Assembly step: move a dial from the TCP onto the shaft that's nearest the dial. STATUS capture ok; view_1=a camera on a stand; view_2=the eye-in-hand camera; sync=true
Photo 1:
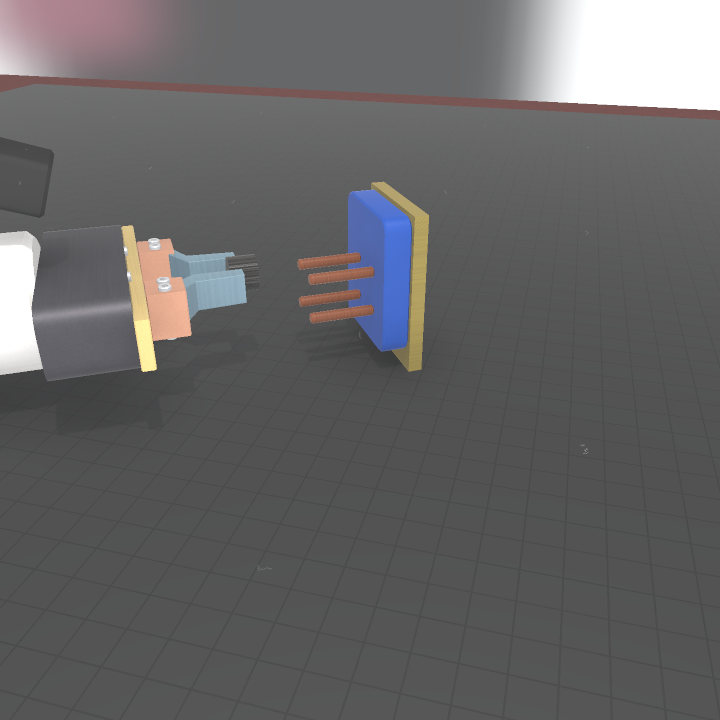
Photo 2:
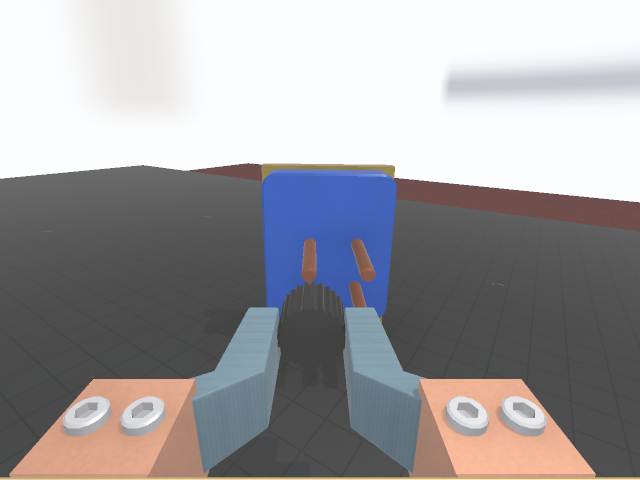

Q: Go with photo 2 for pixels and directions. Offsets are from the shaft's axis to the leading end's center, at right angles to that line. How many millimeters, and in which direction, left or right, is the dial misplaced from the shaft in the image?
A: 1 mm, right
